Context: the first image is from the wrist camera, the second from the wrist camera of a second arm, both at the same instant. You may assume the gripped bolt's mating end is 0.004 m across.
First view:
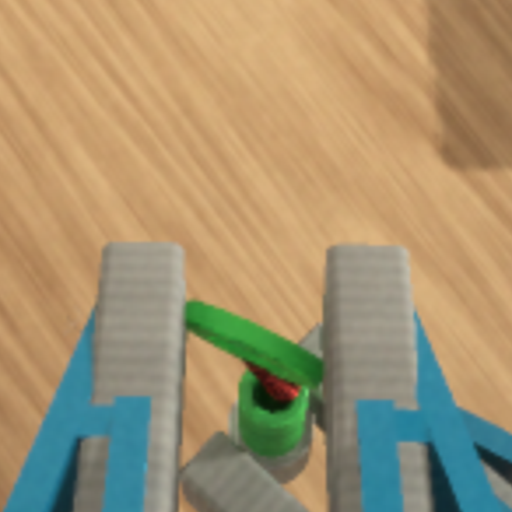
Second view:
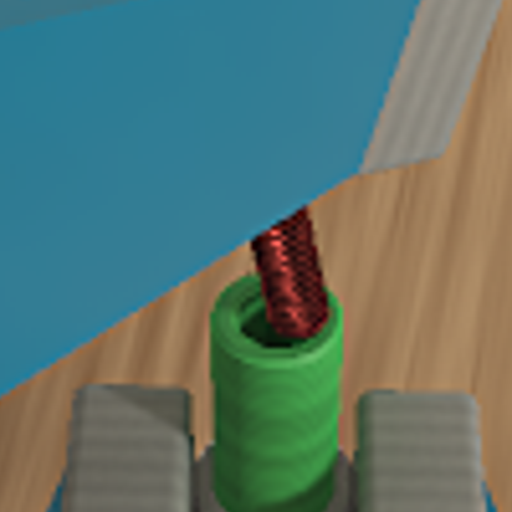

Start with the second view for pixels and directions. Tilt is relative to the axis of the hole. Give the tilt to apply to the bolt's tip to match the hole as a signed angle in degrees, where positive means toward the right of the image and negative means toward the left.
-10°
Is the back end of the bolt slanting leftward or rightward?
It slants leftward.
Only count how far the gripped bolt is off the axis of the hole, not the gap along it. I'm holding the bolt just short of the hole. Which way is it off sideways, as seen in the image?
Right.
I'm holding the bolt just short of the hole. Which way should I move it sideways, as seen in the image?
Left.
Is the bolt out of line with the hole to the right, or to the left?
right
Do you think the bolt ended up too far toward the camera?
Yes
